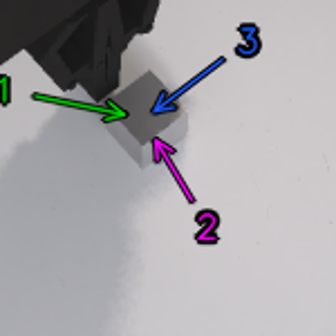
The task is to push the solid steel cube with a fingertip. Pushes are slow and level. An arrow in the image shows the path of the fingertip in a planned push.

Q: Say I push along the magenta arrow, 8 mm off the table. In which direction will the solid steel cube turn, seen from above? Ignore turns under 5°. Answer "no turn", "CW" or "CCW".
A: no turn
